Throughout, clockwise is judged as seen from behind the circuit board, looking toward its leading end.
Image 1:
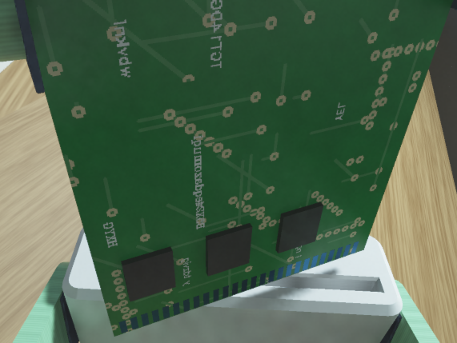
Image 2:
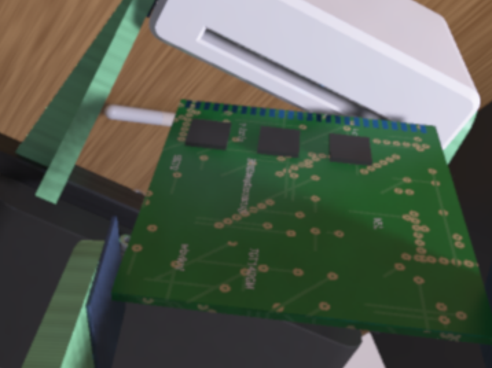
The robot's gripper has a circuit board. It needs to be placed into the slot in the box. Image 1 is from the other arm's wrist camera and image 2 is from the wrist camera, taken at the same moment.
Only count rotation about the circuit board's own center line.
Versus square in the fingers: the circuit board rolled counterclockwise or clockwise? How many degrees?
Clockwise, 3°
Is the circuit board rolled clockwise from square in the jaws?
Yes
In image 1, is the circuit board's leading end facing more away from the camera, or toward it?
Away
